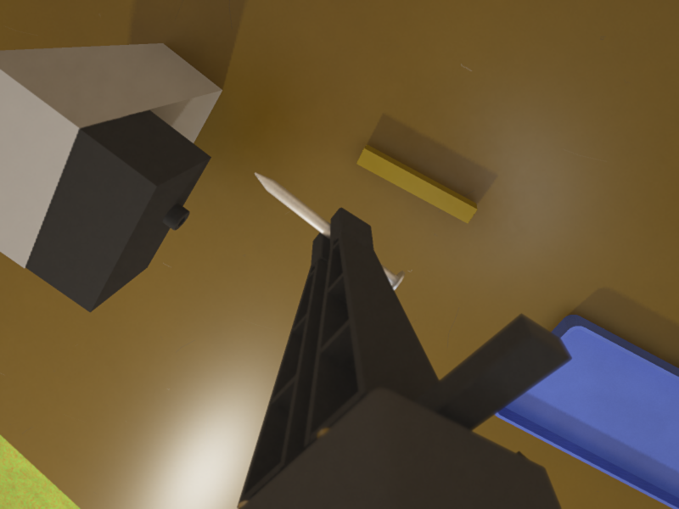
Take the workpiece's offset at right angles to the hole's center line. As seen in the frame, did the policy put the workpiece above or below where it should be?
Above
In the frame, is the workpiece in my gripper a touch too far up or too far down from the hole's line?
up
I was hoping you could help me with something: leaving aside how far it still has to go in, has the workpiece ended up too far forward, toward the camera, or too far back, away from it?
forward
